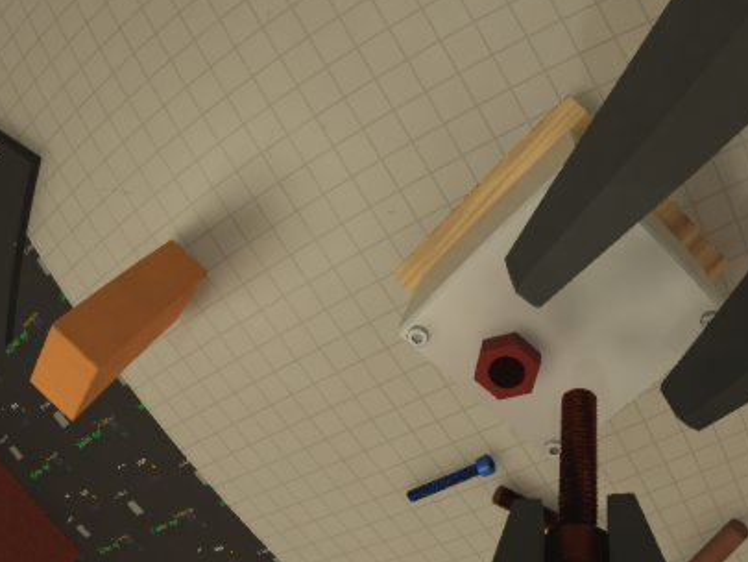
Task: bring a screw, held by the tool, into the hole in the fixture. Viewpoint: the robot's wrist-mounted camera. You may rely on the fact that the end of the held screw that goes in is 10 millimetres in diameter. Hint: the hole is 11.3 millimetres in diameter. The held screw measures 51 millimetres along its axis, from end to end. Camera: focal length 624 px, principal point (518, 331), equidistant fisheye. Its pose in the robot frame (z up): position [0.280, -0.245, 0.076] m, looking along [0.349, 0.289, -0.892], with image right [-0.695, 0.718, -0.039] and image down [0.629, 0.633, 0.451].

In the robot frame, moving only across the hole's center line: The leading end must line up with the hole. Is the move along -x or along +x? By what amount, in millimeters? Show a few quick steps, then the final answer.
Move right ≈ -20.8 mm, along [-0.70, 0.71, 0.00]
Move to the far side ≈ 1.1 mm, along [0.71, 0.70, 0.00]
x: -20.8 × -0.7 + 1.1 × 0.71 = 15.3 mm
=> +x, 15.3 mm

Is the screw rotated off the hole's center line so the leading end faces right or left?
right

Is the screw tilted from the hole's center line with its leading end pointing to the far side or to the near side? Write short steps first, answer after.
Leading end at (579, 398)
30 mm back along its center line: (577, 495)
If it were straight, that would be at (584, 467)
The difference has a component of 33.2 px to the far side
At about 3.13 px/mm, that's 33.2 / 3.13 = 10.6 mm
Its back end leans asin(10.6 / 30) = 21° that way, so its leading end points to the near side
=> near side

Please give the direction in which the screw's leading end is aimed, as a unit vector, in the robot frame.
[-0.28, -0.22, -0.93]

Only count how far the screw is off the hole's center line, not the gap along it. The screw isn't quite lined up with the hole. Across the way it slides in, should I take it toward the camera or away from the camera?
away

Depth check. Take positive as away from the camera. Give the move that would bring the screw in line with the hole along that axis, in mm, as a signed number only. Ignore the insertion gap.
+1.1

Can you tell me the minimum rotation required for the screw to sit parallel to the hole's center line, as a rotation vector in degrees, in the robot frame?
[13, -16, 0]

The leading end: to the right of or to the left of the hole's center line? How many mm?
right, 20.8 mm
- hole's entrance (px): (506, 372)
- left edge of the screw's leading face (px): (561, 397)
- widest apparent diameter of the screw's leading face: 35 px
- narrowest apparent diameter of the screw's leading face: 21 px
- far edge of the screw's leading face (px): (578, 408)
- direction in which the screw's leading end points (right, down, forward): [0.07, -0.74, 0.67]
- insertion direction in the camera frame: [0.04, -0.45, 0.89]
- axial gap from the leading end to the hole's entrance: 15.0 mm
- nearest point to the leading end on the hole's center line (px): (503, 400)
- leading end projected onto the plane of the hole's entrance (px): (577, 370)
